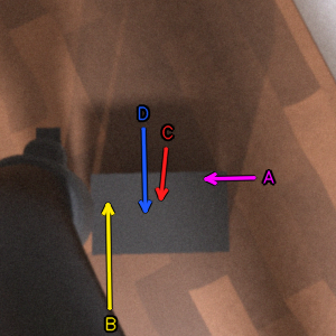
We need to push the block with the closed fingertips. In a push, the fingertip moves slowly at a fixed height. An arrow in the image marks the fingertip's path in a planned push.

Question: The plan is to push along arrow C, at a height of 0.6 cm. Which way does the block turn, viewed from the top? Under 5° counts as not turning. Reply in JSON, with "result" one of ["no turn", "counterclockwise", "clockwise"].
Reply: {"result": "no turn"}
